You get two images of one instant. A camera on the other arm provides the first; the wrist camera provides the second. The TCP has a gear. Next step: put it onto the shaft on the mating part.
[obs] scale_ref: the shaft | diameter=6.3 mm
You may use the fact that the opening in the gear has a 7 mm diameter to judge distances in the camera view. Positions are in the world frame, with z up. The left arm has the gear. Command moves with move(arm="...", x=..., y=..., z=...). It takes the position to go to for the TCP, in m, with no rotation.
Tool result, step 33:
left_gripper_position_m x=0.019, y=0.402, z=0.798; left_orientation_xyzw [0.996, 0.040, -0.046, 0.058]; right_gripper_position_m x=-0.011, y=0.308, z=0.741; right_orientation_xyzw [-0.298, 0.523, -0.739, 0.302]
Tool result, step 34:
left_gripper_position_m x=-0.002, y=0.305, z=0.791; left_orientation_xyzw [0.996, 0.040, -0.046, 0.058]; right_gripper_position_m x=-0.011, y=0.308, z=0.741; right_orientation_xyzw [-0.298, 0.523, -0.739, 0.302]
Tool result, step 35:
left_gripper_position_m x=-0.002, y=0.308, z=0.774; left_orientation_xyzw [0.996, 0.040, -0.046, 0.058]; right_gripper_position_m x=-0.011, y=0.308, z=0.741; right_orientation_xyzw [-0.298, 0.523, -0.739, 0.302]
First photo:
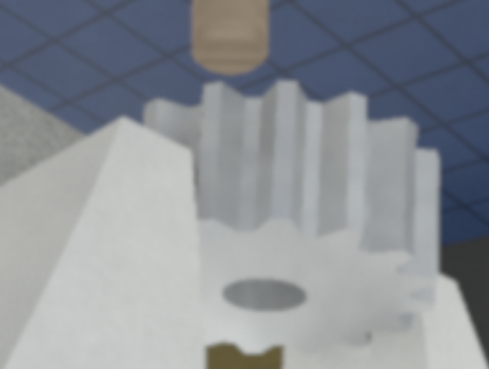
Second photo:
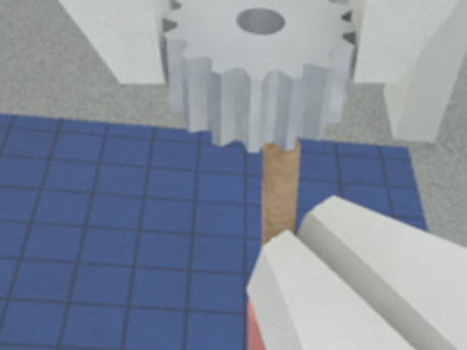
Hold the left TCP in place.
move(arm="left", x=-0.002, y=0.308, z=0.774)

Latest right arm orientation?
[-0.298, 0.523, -0.739, 0.302]
